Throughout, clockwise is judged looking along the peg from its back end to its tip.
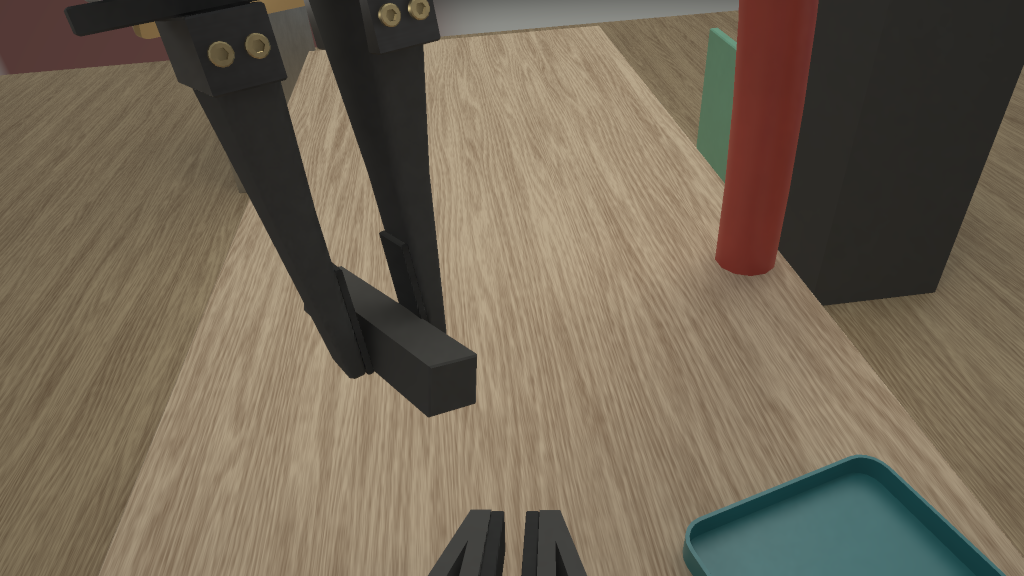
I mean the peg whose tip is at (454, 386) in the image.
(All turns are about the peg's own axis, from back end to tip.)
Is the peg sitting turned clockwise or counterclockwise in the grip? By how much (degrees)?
counterclockwise, 15.1 deg

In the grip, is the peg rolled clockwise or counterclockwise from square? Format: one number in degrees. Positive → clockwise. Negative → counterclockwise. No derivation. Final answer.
-15.1
